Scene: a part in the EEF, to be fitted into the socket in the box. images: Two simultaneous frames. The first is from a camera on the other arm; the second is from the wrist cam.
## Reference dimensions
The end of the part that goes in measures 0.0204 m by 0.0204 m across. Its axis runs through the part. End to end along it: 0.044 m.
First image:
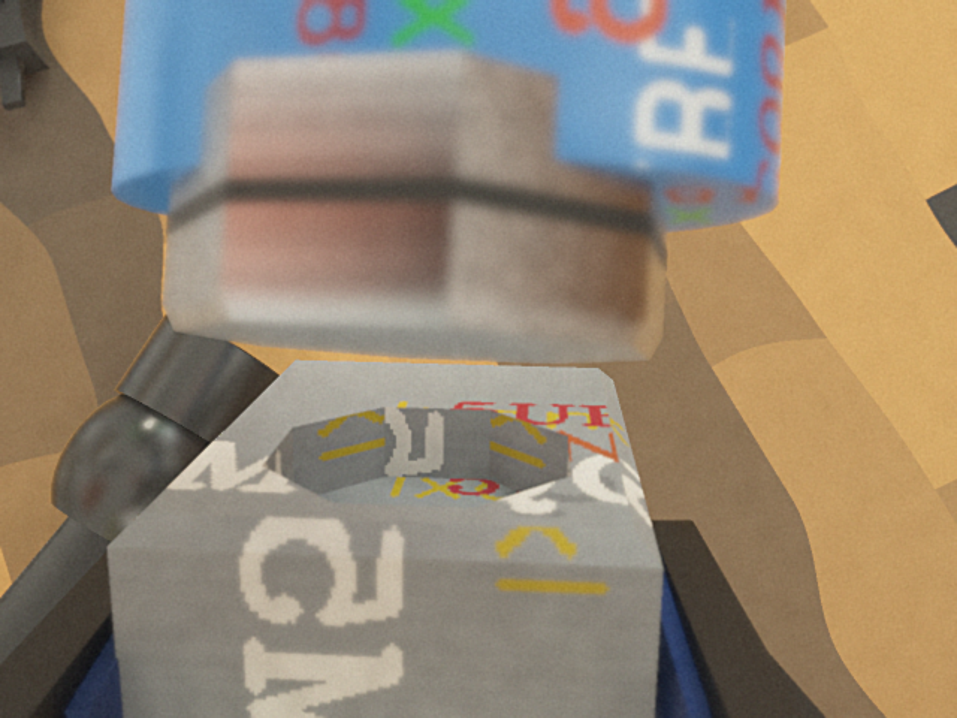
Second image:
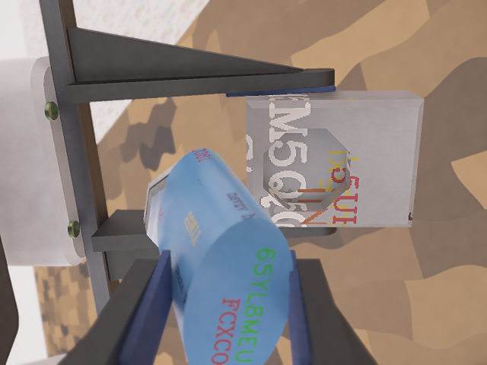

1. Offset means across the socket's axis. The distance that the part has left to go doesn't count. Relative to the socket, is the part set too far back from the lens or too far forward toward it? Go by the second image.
Too far back from the lens, 4.7 mm.
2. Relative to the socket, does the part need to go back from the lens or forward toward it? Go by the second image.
Forward toward the lens, 4.7 mm.
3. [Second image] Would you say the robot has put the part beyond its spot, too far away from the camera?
Yes
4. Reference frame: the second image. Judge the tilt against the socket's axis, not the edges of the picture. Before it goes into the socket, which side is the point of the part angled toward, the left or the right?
It's angled toward the left.
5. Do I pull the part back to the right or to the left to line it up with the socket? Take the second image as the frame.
right
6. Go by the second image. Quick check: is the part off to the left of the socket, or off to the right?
It's off to the left.
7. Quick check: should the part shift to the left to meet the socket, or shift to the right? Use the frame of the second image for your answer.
It should shift to the right.
